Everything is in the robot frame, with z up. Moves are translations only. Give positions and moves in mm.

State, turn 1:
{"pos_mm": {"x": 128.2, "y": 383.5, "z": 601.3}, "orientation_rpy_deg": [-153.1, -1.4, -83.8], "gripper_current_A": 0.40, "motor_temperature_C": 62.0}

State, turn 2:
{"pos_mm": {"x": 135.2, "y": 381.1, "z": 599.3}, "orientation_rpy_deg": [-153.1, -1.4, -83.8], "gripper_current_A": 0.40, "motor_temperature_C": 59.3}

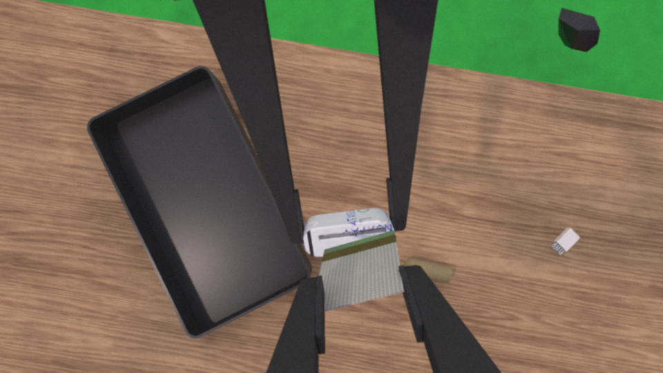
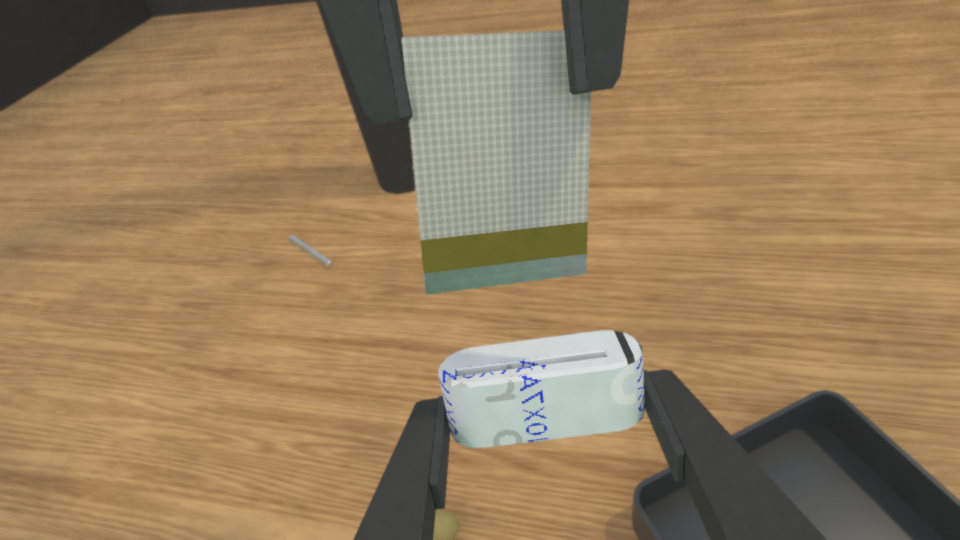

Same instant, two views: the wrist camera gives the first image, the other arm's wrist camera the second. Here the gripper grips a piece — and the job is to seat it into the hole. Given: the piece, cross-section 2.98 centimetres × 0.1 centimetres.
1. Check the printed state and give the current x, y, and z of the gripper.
{"x": 135.2, "y": 381.1, "z": 599.3}
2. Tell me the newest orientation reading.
[-153.1, -1.4, -83.8]
